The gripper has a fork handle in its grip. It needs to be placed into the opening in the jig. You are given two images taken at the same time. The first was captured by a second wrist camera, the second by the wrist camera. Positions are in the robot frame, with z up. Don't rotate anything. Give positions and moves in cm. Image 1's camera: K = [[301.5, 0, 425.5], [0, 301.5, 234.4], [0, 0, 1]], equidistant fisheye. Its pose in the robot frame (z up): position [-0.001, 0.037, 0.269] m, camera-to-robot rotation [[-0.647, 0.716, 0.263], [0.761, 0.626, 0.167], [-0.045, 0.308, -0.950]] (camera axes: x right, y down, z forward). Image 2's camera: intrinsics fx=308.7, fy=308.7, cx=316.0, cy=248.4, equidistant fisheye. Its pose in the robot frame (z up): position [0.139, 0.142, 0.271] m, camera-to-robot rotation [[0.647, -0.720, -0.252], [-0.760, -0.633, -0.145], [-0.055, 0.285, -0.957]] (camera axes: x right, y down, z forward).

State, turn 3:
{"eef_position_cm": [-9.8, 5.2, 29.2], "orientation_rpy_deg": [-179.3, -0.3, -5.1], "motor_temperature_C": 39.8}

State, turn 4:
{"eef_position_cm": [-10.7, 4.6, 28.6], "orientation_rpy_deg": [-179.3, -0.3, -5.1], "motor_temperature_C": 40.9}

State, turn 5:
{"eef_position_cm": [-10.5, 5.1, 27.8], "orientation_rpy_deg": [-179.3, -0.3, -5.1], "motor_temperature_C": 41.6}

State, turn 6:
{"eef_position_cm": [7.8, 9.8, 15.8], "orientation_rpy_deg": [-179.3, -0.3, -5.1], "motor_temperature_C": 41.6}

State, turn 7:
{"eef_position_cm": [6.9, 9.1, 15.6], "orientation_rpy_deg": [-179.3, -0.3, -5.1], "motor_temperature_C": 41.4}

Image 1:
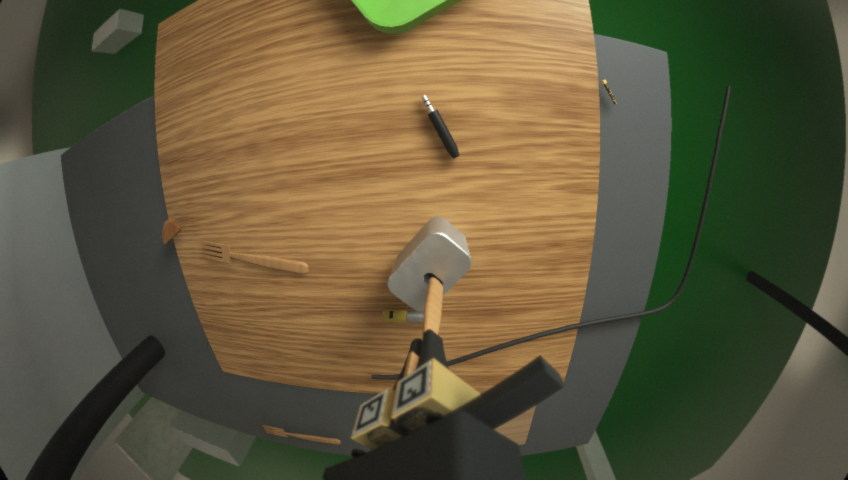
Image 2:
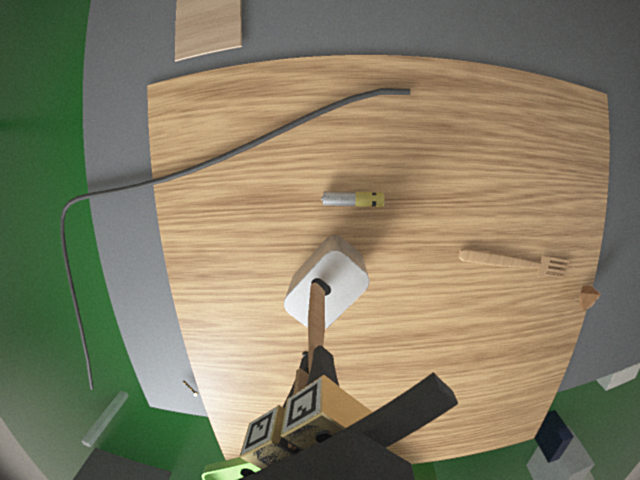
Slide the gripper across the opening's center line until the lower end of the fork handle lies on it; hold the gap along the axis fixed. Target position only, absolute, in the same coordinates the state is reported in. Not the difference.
[7.0, 8.9, 15.6]
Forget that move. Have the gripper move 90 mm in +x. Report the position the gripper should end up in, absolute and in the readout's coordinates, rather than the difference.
[15.9, 9.1, 15.6]
